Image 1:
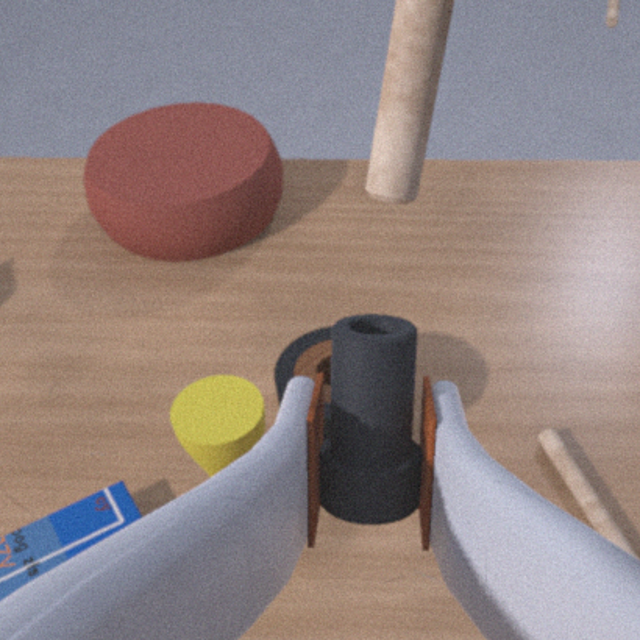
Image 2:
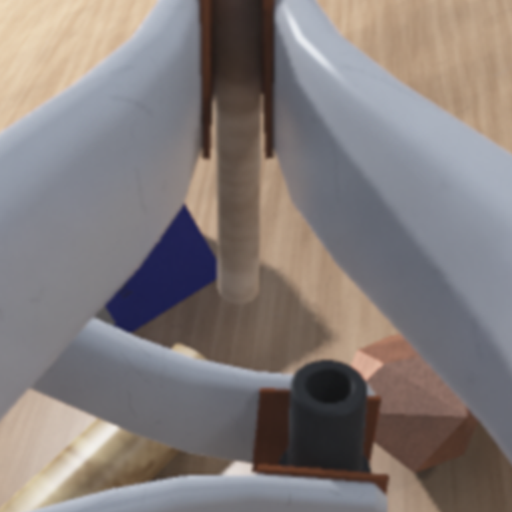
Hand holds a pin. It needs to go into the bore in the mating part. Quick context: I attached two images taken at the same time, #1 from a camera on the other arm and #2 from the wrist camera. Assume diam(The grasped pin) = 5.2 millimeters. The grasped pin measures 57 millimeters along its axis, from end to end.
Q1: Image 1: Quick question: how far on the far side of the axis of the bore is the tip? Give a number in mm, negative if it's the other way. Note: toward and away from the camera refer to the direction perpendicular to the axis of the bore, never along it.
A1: -12.0
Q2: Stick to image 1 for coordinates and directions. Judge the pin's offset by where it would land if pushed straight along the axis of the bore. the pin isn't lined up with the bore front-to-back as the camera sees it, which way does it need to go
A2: back, away from the camera
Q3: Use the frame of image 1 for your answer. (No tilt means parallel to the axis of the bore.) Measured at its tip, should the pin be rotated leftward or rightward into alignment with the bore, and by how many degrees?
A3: Rightward, 8°
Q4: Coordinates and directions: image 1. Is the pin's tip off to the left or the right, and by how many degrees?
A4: The left, 8°
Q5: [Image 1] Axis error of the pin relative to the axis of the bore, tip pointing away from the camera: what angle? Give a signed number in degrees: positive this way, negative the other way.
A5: 0
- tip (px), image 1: (390, 199)
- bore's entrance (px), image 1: (374, 325)
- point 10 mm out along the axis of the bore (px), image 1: (377, 241)
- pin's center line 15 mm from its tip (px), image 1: (419, 31)
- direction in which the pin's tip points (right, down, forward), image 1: [-0.17, 0.88, 0.43]
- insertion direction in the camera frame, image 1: [-0.03, 0.89, 0.45]
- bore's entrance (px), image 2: (328, 384)
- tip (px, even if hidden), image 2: (238, 291)
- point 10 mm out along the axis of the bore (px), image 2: (331, 328)
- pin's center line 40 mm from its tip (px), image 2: (237, 32)
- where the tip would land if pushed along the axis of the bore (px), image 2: (239, 389)
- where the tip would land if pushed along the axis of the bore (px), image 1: (384, 360)
